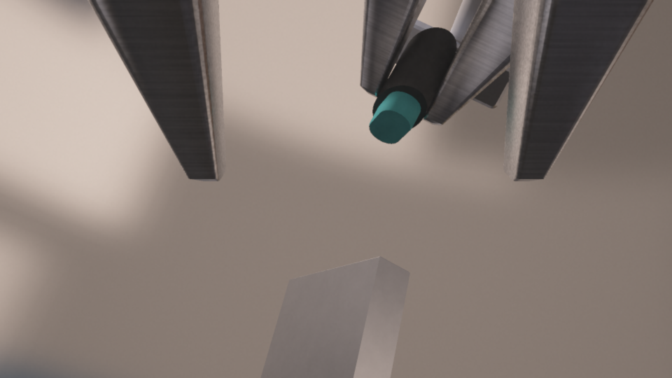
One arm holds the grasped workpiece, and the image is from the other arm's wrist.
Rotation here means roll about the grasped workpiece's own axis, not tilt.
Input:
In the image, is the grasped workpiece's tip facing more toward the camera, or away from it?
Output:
Toward
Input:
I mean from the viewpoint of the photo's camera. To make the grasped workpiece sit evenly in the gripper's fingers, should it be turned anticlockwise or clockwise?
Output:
Anticlockwise
